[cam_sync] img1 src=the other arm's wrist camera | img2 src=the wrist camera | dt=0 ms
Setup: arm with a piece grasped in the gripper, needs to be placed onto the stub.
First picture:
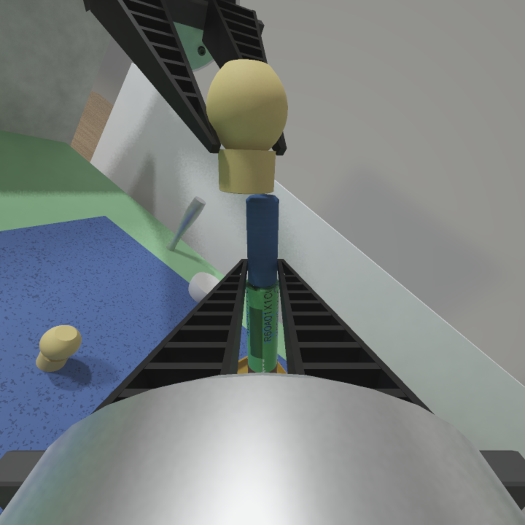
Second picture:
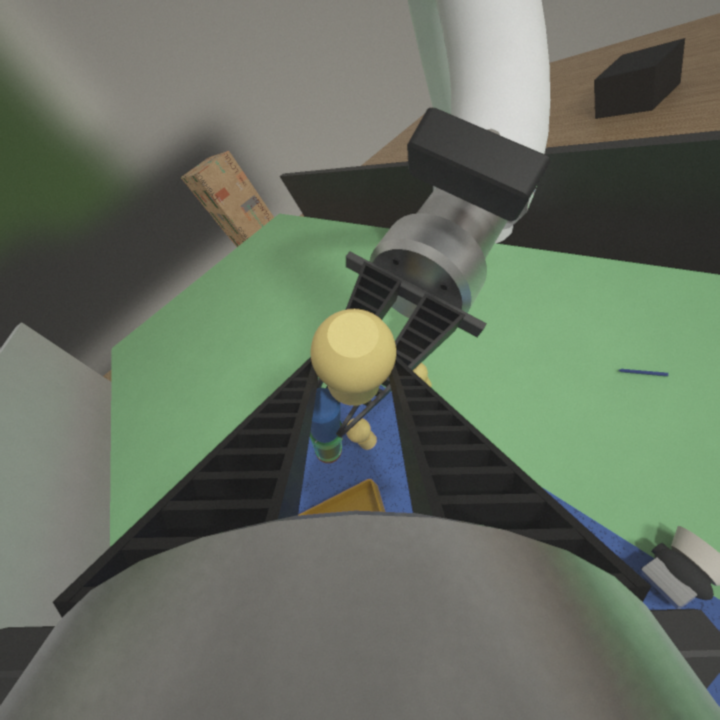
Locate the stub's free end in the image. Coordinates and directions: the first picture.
(262, 196)
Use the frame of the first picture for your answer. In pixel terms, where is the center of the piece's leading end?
(246, 190)
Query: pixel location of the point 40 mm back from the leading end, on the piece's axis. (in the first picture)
(247, 82)
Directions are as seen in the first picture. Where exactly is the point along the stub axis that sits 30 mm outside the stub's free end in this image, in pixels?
(262, 129)
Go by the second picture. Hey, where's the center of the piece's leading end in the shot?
(353, 380)
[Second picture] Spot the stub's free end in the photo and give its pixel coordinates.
(321, 404)
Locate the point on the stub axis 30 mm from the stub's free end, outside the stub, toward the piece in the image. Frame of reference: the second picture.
(318, 381)
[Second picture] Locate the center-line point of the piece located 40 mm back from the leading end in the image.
(353, 340)
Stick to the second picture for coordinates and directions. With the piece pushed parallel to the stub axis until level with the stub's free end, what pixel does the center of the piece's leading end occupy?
(353, 384)
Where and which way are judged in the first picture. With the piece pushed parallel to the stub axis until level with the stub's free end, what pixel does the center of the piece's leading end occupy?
(246, 202)
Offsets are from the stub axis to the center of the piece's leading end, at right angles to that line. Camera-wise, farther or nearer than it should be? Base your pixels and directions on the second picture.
Farther
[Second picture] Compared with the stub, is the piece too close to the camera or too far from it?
Too far
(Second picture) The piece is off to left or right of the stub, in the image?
Right
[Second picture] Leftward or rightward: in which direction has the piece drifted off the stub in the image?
Rightward
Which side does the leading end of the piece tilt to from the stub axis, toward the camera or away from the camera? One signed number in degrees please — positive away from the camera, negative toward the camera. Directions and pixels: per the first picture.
-1
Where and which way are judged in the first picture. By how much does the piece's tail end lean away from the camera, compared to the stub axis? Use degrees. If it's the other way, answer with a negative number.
+1
